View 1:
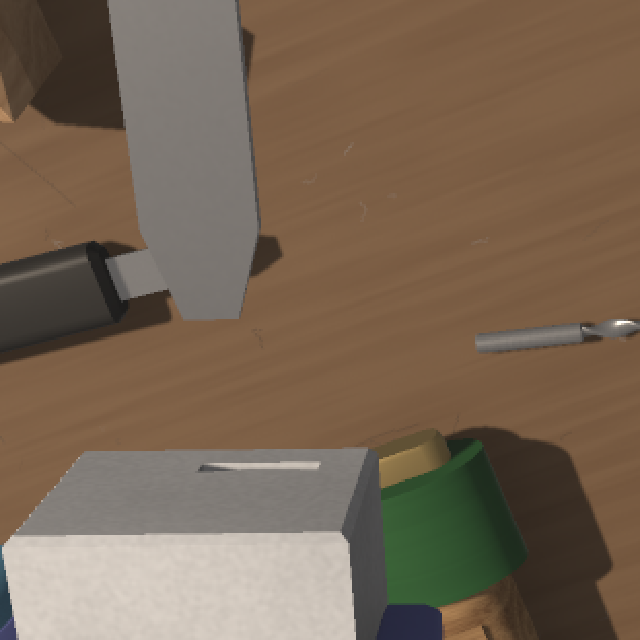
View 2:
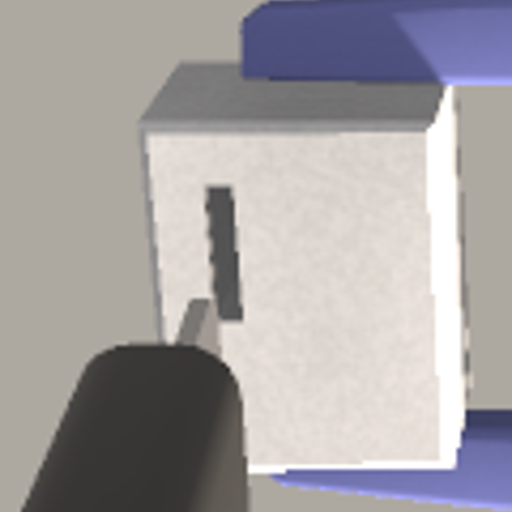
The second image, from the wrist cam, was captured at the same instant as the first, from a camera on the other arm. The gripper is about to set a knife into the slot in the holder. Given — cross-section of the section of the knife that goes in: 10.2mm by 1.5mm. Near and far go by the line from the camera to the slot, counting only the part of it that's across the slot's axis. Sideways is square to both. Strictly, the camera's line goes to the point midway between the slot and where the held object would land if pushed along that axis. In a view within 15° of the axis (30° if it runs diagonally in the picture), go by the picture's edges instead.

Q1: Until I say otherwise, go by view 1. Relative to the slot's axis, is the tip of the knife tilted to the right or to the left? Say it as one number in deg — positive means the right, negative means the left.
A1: 0

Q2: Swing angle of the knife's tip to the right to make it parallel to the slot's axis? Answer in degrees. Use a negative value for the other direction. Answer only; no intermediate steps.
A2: 0

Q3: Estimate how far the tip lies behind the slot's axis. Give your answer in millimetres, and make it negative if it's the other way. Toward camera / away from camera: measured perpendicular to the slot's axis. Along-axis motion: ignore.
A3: 0

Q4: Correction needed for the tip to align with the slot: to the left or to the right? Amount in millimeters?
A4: Right, 3 mm

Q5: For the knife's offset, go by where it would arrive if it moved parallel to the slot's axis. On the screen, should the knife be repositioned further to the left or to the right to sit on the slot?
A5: It should be repositioned further to the right.

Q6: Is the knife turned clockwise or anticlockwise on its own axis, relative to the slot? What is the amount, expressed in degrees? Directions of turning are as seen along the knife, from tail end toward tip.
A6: Clockwise, 1°

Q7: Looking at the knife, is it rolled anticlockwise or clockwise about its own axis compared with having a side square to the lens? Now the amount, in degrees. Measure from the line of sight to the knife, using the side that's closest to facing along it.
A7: Clockwise, 13°

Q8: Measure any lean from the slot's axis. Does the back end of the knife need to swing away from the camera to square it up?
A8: Yes

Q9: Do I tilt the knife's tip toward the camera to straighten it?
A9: Yes.
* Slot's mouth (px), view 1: (259, 466)
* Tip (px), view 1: (211, 318)
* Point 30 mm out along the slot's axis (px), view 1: (225, 134)
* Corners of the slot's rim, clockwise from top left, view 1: (202, 463), (320, 462), (317, 470), (196, 471)
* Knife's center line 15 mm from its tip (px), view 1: (190, 144)
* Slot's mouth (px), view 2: (223, 254)
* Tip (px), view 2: (215, 336)
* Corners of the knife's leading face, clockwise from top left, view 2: (207, 305), (217, 305), (222, 367), (212, 367)
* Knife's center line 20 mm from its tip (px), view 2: (189, 415)
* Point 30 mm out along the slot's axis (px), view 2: (168, 362)
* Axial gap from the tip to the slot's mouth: 14 mm
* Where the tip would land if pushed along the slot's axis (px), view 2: (239, 286)
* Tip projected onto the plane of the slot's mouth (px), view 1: (228, 471)

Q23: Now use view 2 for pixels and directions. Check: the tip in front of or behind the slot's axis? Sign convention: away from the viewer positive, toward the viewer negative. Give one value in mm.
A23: 2

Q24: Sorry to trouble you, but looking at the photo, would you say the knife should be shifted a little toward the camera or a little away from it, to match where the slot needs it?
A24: toward
